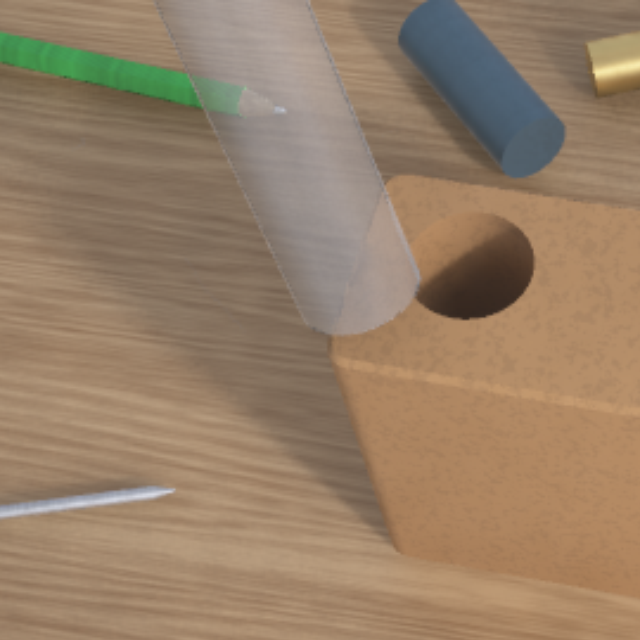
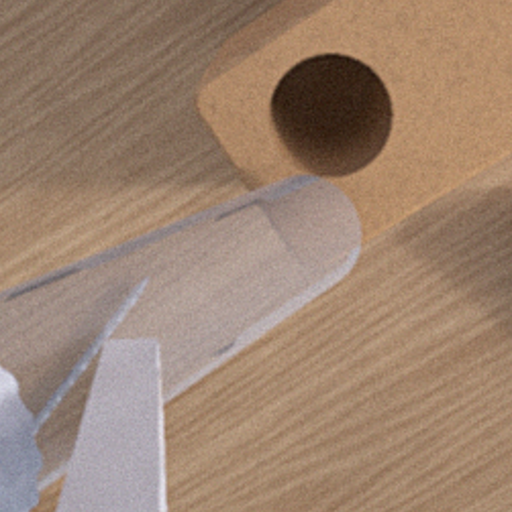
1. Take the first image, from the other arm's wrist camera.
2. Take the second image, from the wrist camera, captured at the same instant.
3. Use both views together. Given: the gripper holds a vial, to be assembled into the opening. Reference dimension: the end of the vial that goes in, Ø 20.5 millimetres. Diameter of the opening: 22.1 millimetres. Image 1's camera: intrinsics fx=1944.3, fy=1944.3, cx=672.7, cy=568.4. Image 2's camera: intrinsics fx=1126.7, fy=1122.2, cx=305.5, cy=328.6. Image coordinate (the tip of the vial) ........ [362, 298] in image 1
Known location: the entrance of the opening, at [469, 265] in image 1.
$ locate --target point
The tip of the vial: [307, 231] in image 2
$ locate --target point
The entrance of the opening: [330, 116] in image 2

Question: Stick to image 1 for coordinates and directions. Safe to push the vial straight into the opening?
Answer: No. Tilt the vial's back end 7° right and 20° toward the camera, pivoting on its tip. Move the vial 18.6 mm right and 6.3 mm away from the camera. Then push it straight in.
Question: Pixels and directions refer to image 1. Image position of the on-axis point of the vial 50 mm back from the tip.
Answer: [246, 34]
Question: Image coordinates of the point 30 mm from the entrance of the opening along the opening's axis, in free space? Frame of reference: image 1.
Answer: [446, 152]
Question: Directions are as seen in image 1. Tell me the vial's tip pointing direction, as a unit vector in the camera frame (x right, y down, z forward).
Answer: [0.23, 0.67, 0.70]
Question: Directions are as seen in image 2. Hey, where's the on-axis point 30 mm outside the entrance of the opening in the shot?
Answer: [334, 150]
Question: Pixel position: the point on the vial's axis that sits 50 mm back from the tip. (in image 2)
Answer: [180, 301]
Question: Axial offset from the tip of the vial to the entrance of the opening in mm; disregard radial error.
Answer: 6.4 mm
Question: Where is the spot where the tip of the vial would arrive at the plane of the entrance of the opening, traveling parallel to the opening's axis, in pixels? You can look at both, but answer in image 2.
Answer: [307, 222]
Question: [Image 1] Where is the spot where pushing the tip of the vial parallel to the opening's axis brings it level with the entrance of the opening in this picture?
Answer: [368, 320]
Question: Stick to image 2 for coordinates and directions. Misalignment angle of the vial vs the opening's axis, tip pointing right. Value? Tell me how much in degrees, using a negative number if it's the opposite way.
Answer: 20
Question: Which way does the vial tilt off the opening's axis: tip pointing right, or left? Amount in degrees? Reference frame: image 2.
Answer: right, 20°
